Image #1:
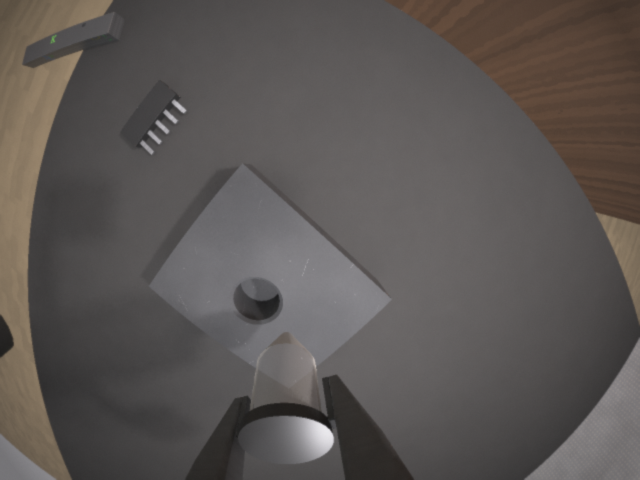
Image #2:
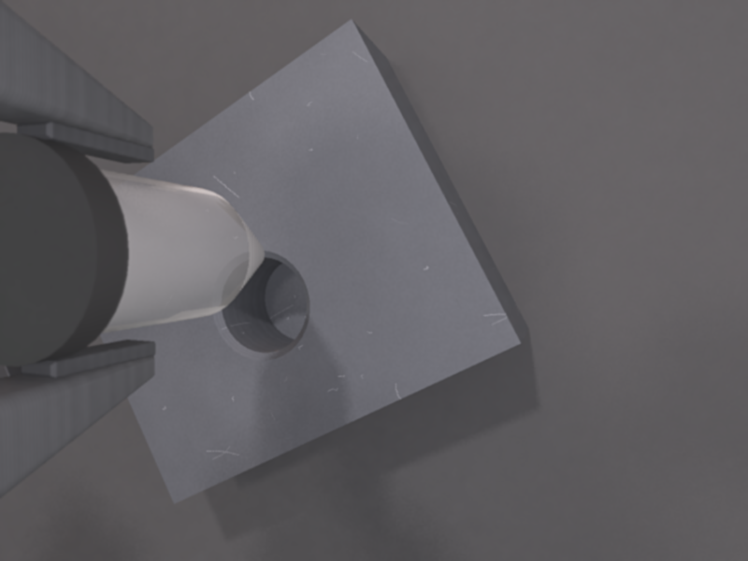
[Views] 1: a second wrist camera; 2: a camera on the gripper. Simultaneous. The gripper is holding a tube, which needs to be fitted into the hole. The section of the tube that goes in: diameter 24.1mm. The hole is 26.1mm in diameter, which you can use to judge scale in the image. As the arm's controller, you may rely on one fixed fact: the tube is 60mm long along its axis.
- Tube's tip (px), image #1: [286, 337]
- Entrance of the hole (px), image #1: [255, 301]
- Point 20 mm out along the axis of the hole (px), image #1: [251, 320]
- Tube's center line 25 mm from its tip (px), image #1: [286, 371]
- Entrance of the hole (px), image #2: [259, 305]
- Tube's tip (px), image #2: [252, 253]
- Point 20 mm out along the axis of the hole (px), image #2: [216, 312]
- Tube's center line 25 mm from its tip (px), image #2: [181, 253]
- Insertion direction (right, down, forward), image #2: [0.32, -0.05, 0.95]
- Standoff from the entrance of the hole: 24.0 mm
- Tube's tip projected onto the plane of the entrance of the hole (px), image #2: [299, 254]
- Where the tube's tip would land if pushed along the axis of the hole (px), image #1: [287, 312]

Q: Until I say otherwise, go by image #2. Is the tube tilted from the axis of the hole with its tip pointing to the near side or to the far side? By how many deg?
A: 0.0°

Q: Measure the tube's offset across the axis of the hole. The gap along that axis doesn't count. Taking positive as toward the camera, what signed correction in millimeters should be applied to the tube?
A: -13.0 mm

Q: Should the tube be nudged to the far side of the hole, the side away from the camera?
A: Yes

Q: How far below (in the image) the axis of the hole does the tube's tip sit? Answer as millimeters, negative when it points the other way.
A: -12.6

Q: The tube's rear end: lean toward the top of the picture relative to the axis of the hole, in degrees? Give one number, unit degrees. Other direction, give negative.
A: 0.0

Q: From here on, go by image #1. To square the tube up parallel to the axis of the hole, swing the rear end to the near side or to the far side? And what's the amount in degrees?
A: 0.0°
